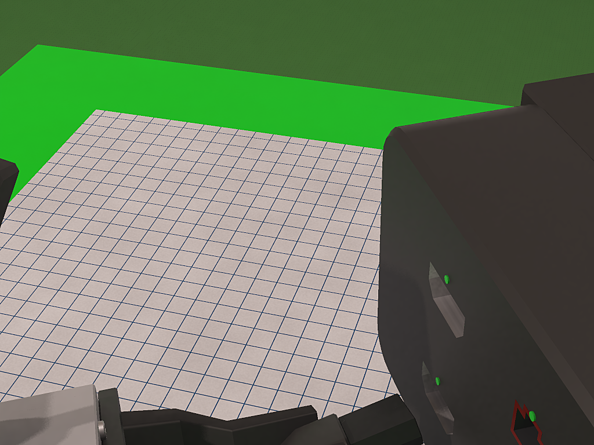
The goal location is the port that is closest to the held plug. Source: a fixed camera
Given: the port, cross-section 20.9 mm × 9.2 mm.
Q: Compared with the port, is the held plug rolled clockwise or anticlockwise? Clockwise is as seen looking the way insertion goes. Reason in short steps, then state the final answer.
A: Across its leading end, its midline runs from (406,404) to (417,434)
Matched to the port, that would run from (408,409) to (414,429)
So it's rolled about 30° anticlockwise
=> Anticlockwise
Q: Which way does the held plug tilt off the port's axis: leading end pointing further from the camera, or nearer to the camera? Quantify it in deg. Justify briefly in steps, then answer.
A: If it were straight, the held plug would be seen about 74° from end-on
It's seen about 85° from end-on
Its tail end leans 85 - 74 = 11° further from the camera, so its leading end points nearer to the camera
=> 11 degrees nearer
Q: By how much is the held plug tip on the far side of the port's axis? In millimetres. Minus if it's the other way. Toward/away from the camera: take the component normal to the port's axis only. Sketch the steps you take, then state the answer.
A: Leading end at (411,419), port at (436,401)
Gap along the axis ≈ 7.1 mm
Pushed straight in, it lands at (437,413)
Its miss has a component of 2.4 px further from the camera
Scale that way ≈ 1.15 px/mm
Offset = 2.4 / 1.15 = 2.1 mm
=> 2.1
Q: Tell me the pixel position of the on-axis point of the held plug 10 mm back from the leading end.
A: (375,434)
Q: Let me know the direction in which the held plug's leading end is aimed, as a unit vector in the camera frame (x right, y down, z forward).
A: [0.93, -0.37, 0.05]
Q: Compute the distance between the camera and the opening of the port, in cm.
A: 25.0 cm
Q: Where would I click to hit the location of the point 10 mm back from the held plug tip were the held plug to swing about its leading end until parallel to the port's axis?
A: (374,428)
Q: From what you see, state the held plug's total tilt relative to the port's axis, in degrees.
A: 14
